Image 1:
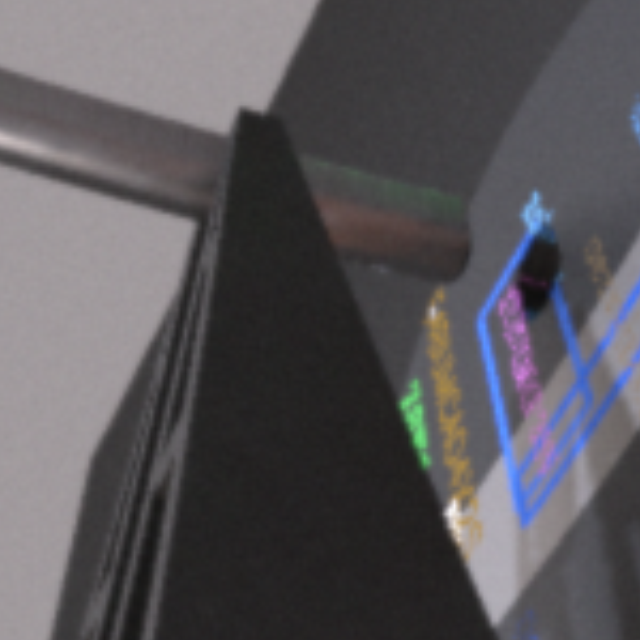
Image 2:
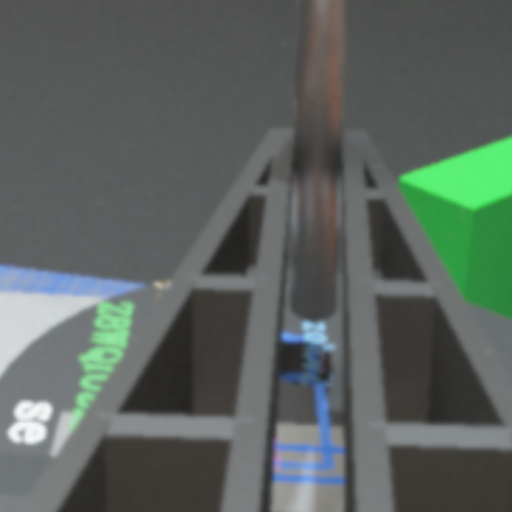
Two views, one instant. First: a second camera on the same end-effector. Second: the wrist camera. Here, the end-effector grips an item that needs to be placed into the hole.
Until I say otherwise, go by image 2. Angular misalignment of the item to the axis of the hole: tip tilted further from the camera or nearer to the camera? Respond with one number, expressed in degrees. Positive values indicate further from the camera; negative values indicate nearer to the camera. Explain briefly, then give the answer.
If it were straight, the item would be seen about 63° from end-on
It's seen about 59° from end-on
Its rear end leans 63 - 59 = 4° nearer to the camera, so its tip points further from the camera
=> +4
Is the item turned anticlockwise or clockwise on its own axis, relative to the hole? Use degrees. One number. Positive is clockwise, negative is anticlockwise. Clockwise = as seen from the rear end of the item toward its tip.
+4
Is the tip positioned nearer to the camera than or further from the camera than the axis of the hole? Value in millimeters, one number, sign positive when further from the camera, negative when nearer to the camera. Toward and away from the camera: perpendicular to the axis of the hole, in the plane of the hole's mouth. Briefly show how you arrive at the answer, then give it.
Image 2: tip at [313, 303], hole at [302, 360]
Image 1: tip at [458, 242], hole at [535, 271]
Let g be the gap along the axis, d the offset away from image 2's camera, and s the offset to the right in image 2
s ≈ 0.9 mm
In image 2 it looks 8.6 mm out along the axis: 0.87 g + 0.5 d = 8.6
In image 1 it looks -0.3 mm across the axis (down is positive): -0.54 d - 0.84 s = -0.3
Solving: g = 10.4 mm, d = -0.8 mm
=> -0.8
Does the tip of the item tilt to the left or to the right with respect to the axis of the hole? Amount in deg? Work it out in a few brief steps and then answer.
Tip at [313, 303]
30 mm back along its center line: [318, 128]
If it were straight, that would be at [330, 124]
The difference has a component of 11.7 px to the left
At about 6.54 px/mm, that's 11.7 / 6.54 = 1.8 mm
Its rear end leans asin(1.8 / 30) = 3° that way, so its tip points to the right
=> 3° right
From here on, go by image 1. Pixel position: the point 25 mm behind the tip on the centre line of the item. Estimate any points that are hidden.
[246, 187]
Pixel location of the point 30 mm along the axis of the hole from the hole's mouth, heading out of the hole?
[294, 187]
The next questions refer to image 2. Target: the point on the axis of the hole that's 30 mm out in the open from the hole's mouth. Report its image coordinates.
[319, 185]
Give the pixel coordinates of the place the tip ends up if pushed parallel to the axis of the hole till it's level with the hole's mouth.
[307, 363]
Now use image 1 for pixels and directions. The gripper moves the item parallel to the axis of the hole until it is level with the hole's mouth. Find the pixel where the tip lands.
[540, 269]
